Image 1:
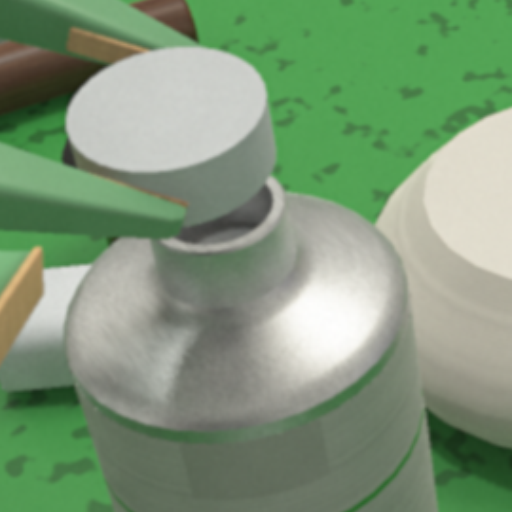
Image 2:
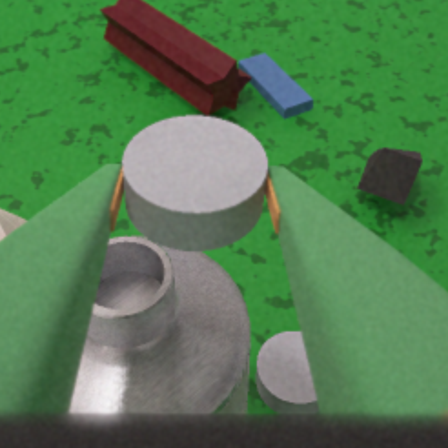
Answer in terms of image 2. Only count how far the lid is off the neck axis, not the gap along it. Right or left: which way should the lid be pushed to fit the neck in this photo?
It should be pushed to the left.
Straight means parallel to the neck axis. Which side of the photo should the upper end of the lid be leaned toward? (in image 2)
The left.
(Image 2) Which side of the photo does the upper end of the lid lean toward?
The right.
